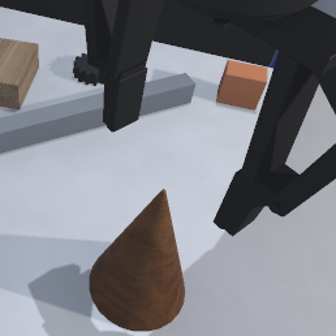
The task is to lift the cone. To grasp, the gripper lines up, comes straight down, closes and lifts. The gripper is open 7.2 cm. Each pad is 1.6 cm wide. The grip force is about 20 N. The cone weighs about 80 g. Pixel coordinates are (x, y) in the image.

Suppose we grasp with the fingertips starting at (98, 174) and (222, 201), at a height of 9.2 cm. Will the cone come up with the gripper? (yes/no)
no
